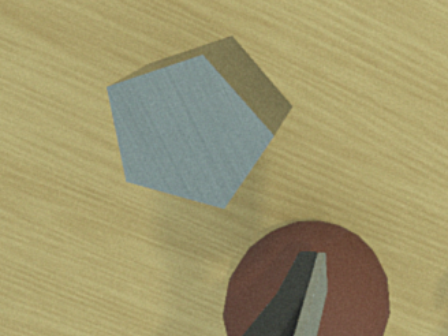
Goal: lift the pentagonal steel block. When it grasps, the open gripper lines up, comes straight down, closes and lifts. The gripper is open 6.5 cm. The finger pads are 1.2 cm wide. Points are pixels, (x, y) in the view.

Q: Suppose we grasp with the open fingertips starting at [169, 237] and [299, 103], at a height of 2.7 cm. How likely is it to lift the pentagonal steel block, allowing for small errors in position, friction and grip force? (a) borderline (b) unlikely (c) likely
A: a
